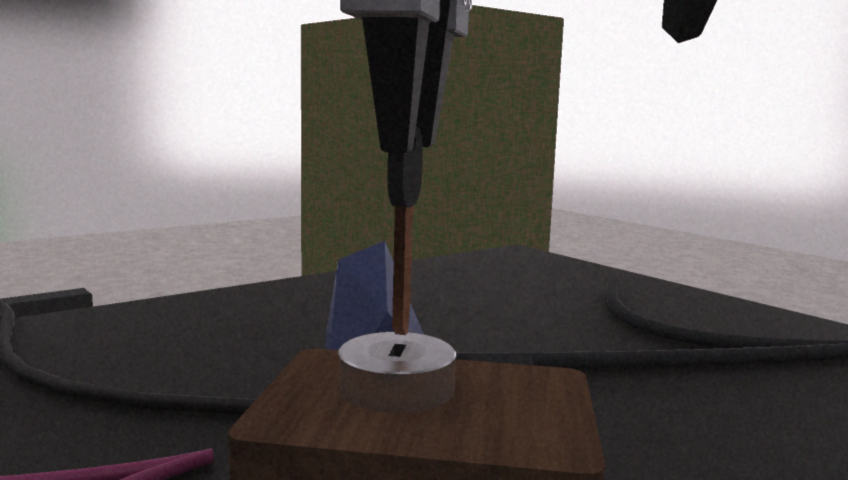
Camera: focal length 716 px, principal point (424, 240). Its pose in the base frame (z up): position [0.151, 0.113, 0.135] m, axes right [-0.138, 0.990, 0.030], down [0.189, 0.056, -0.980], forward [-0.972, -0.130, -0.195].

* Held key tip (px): (401, 333)
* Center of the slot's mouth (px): (397, 350)
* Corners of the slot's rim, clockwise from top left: (394, 343), (406, 344), (400, 357), (387, 356)
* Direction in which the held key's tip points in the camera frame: [-0.03, 0.98, 0.19]
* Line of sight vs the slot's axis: 70.0 deg
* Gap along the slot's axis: 0.0022 m
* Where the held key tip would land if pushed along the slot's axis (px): (401, 341)
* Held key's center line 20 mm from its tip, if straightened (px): (403, 256)
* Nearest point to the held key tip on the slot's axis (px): (397, 341)

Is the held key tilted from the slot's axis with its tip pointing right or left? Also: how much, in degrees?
0.0 deg

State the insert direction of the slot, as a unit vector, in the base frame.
[0.00, 0.00, -1.00]

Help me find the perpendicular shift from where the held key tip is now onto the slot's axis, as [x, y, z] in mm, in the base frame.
[6.5, 0.1, 0.0]

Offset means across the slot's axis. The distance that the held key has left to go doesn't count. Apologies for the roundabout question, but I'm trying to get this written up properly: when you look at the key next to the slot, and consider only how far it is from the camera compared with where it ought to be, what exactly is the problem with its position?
It's too far from the camera

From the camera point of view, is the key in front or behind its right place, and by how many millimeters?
Behind, 6.5 mm

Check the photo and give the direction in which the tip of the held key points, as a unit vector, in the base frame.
[0.00, 0.00, -1.00]

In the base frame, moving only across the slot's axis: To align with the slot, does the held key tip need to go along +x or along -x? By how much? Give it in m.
0.0065 m +x

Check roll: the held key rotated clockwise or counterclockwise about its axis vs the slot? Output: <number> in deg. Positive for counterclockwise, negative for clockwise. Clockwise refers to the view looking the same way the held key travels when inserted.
-5.2

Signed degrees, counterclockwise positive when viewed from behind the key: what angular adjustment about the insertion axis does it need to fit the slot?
+5.2
